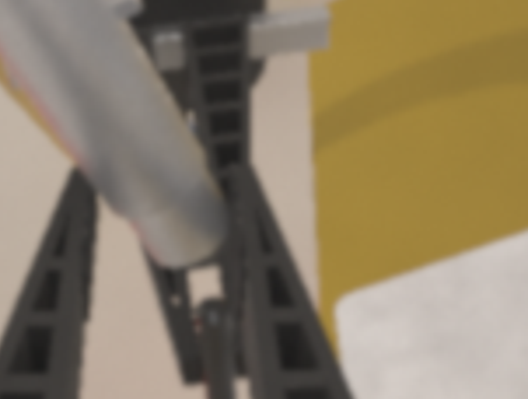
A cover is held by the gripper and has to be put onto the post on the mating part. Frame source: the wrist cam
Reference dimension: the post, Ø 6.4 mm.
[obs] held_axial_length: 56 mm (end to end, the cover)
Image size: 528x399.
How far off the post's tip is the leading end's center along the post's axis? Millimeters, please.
12.3 mm

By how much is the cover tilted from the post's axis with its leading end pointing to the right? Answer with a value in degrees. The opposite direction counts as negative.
21

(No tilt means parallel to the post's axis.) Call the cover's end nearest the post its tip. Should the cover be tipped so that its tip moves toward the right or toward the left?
Its tip should move toward the left.

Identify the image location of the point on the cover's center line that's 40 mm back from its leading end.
(70, 49)

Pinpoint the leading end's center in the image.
(191, 232)

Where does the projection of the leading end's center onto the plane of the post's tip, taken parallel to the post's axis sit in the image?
(196, 282)

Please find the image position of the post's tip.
(212, 303)

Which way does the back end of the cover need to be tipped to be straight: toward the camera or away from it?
The back end needs to be tipped toward the camera.

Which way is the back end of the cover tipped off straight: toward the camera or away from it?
The back end is tipped away from the camera.

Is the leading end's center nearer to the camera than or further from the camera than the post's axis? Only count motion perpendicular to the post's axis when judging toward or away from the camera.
Further

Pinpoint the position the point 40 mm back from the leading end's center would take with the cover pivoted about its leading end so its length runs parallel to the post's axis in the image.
(167, 26)

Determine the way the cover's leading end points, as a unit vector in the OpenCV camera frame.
[0.44, 0.70, 0.56]

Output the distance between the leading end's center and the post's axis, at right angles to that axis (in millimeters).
6.0 mm
